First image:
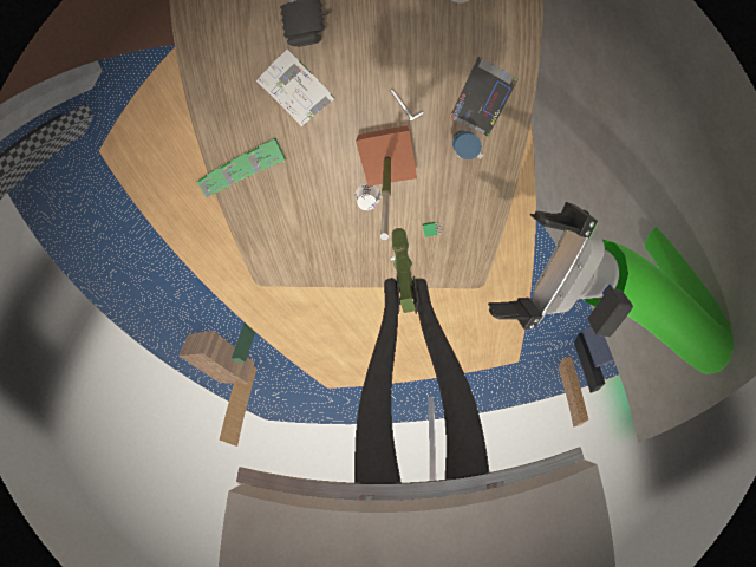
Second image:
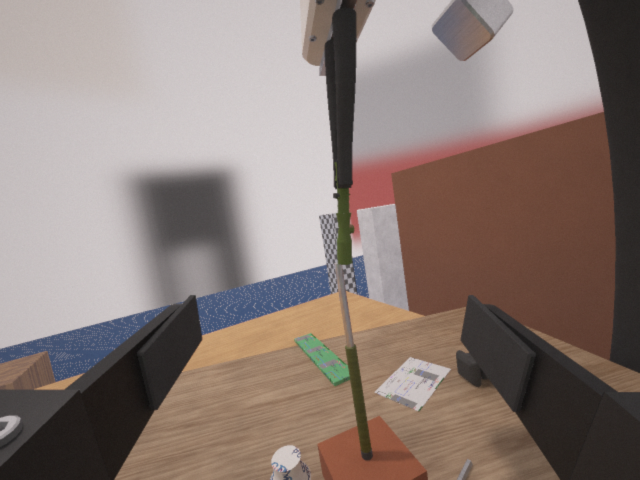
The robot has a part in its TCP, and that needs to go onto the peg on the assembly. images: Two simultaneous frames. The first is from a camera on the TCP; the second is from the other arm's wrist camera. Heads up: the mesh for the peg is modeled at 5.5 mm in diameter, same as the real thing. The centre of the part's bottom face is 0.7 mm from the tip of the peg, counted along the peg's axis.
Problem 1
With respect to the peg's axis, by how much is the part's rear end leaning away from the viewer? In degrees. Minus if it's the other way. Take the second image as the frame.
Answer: -1

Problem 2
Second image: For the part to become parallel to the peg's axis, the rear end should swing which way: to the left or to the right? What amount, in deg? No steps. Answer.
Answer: 7° left

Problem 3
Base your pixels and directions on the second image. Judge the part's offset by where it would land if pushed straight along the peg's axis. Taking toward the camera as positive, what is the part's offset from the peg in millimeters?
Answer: 9 mm

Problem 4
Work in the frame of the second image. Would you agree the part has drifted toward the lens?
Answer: Yes

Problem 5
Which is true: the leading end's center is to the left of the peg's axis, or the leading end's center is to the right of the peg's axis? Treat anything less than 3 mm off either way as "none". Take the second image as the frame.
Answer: Right
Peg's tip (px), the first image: [384, 236]
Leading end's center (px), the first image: [398, 234]
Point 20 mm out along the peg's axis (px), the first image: [383, 256]
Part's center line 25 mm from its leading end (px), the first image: [401, 255]
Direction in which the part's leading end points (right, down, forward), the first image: [0.00, -0.65, 0.76]
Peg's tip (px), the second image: [337, 262]
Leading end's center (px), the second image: [344, 263]
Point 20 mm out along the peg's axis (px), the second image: [333, 234]
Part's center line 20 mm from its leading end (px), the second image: [344, 233]
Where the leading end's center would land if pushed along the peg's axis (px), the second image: [345, 264]
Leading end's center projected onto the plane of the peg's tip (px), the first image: [398, 233]
